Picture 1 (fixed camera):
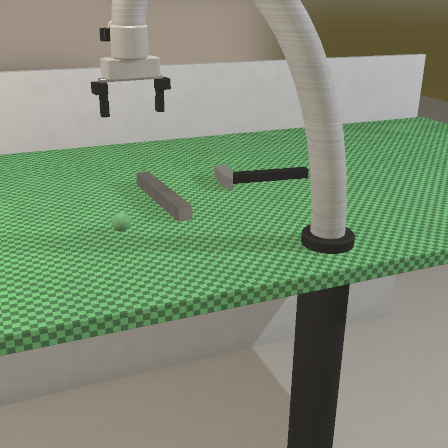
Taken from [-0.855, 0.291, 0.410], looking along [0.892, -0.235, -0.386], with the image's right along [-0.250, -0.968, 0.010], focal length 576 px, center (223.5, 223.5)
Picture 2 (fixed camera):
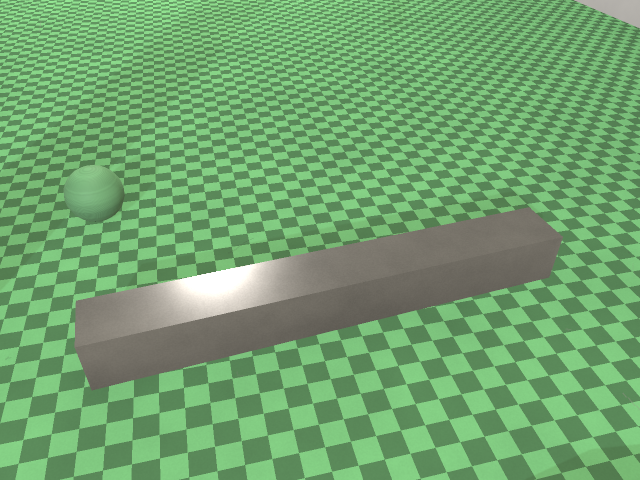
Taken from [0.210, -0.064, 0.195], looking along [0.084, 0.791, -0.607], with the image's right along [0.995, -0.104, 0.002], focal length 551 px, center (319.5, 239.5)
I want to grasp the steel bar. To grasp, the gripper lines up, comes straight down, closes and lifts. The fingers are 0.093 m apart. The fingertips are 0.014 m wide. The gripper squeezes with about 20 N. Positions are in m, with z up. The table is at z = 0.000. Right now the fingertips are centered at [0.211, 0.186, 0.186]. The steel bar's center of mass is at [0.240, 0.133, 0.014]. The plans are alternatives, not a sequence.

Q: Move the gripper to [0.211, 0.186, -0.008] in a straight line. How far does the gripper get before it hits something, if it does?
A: About 0.159 m

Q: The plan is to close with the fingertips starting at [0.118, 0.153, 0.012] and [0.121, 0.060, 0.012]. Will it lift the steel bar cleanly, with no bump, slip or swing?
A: No

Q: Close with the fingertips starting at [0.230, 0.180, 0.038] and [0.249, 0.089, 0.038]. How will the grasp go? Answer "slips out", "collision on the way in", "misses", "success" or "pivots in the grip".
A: misses

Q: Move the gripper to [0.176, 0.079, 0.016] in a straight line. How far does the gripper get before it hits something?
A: About 0.191 m

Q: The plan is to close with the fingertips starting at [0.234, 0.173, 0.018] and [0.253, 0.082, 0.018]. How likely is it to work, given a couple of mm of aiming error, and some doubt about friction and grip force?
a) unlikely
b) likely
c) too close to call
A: b

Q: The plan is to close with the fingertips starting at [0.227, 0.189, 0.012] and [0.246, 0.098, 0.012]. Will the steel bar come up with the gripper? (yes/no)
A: yes

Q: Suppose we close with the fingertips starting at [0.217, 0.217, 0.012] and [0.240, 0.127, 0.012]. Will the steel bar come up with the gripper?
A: No.

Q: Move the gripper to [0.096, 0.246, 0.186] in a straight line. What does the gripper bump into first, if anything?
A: Nothing

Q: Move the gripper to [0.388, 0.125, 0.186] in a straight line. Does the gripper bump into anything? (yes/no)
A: no

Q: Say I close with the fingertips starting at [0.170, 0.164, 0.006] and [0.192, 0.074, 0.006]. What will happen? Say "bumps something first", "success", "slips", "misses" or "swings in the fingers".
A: swings in the fingers
